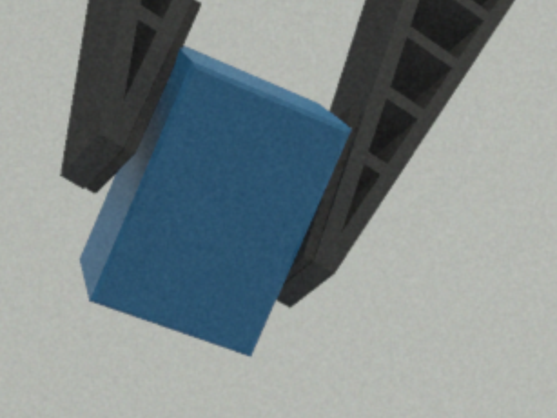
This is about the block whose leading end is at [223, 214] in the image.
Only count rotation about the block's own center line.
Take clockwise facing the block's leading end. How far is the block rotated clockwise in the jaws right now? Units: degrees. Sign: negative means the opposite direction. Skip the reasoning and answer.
-10
